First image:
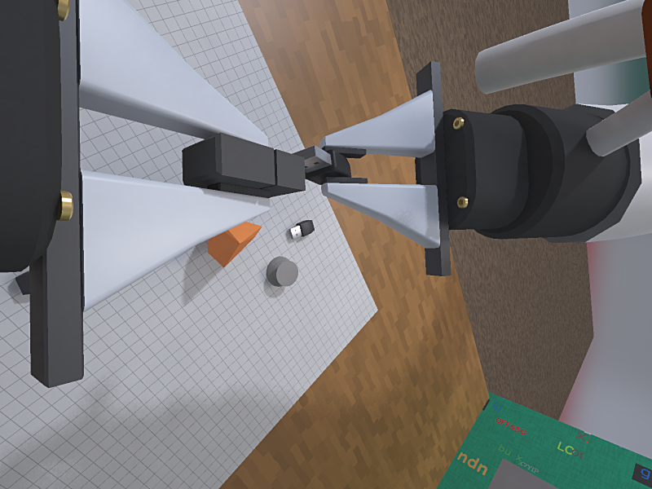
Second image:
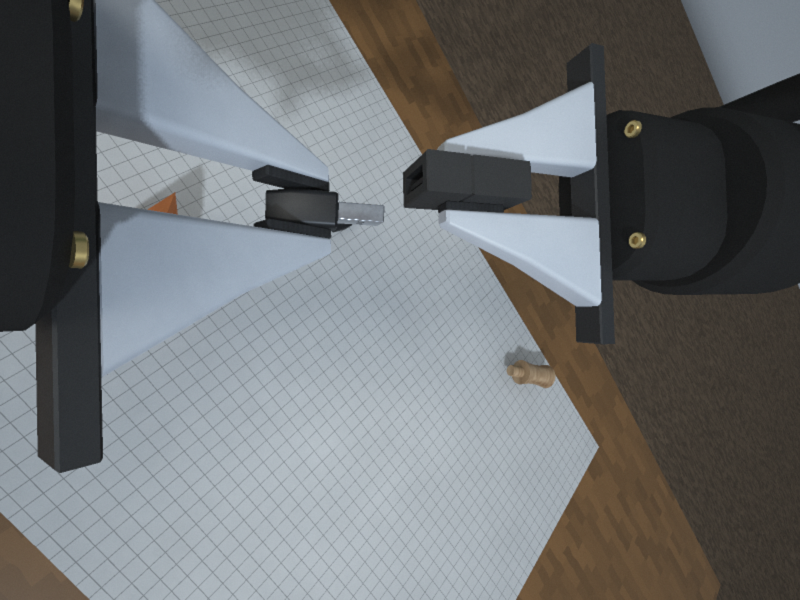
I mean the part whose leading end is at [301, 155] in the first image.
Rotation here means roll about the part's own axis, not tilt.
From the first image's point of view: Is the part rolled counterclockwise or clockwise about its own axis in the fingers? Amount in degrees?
Counterclockwise, 7°

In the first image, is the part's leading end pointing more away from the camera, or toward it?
Toward

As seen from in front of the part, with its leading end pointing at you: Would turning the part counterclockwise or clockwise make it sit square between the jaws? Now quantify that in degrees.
Clockwise, 7°
